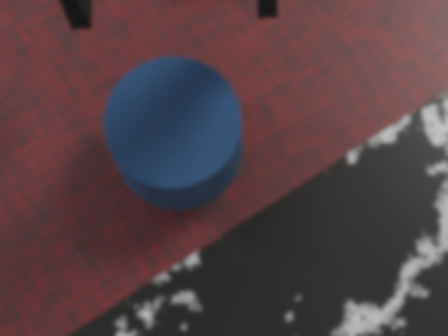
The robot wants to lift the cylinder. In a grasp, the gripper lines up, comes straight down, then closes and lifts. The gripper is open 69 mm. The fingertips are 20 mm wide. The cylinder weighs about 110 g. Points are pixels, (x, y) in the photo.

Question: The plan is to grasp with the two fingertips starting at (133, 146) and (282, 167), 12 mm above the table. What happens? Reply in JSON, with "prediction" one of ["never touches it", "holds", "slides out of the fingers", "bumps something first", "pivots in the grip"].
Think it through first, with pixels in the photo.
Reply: Way in: a finger hits the cylinder at (119, 148).
Answer: {"prediction": "bumps something first"}
